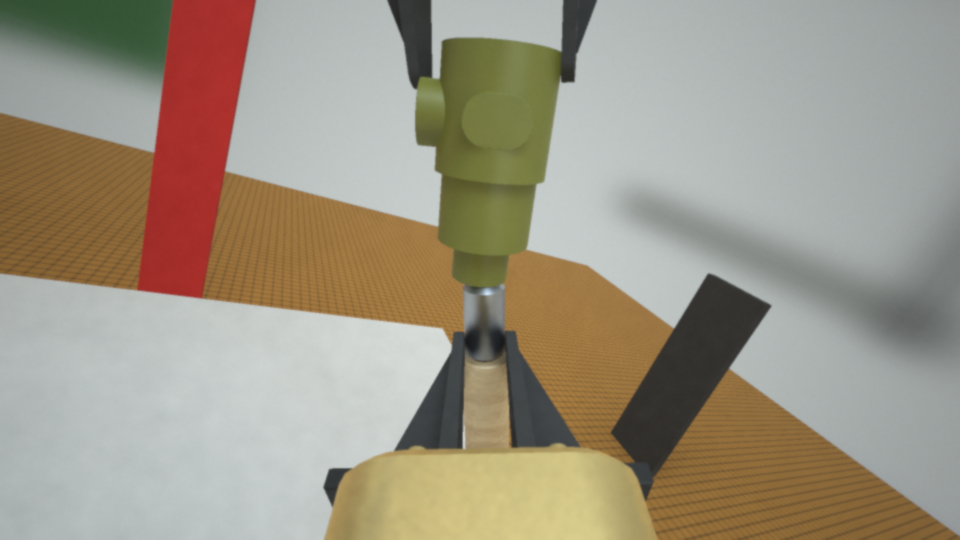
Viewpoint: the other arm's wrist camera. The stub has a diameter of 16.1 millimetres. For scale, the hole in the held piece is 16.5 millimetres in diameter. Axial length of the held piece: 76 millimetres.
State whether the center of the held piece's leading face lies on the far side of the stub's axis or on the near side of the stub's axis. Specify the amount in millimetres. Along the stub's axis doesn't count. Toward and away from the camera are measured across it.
far side, 1.1 mm
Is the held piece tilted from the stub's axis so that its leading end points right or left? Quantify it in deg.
left, 7°
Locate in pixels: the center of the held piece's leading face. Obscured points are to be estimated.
(478, 276)
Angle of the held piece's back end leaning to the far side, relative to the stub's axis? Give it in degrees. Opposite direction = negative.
-2
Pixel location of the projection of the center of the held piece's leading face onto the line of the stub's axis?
(483, 277)
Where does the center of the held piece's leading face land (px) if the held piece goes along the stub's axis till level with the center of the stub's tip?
(478, 280)
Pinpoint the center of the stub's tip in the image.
(483, 281)
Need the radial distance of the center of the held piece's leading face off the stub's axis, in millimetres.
2.0 mm
